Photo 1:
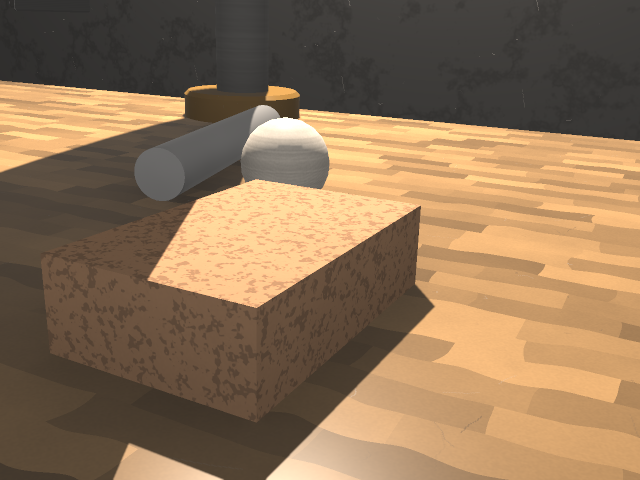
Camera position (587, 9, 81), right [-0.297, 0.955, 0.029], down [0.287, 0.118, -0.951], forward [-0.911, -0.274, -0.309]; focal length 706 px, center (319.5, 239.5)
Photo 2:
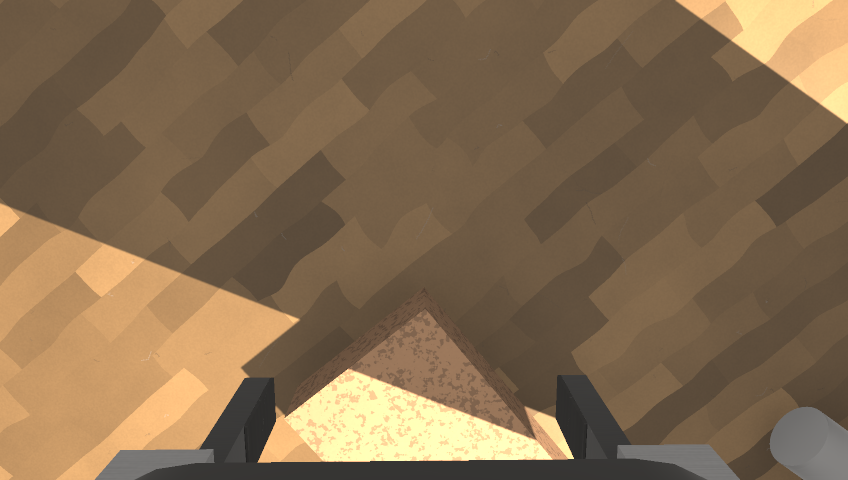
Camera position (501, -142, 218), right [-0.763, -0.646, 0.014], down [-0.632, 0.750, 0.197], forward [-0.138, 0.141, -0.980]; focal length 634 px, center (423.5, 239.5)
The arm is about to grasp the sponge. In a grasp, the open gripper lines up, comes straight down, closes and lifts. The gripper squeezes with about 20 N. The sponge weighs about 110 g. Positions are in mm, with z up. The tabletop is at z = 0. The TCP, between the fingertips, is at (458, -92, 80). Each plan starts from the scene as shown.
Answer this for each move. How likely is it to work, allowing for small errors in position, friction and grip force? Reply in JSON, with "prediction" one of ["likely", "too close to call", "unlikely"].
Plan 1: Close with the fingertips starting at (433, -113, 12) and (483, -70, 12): {"prediction": "unlikely"}
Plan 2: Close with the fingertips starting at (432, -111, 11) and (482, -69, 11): {"prediction": "unlikely"}
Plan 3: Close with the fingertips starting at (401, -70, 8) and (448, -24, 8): {"prediction": "unlikely"}
